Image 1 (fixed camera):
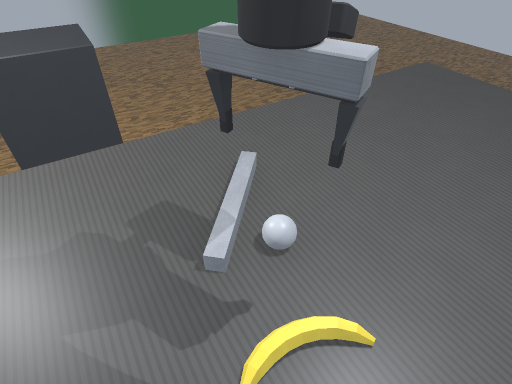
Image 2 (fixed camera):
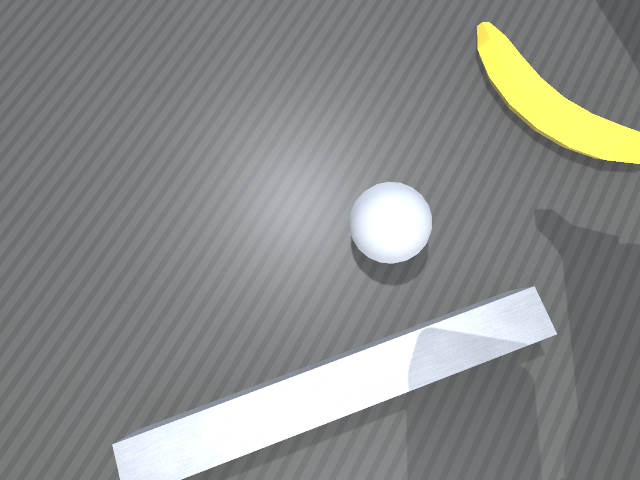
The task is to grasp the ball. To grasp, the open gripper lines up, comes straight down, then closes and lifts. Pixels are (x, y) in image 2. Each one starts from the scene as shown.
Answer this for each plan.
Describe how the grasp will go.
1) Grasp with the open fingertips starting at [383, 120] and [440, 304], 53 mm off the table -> The fingers miss it, and close on air.
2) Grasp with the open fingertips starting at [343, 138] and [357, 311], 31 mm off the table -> It slips out as the fingers close.
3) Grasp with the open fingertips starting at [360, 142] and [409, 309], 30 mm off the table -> It's held firmly, and lifts cleanly.
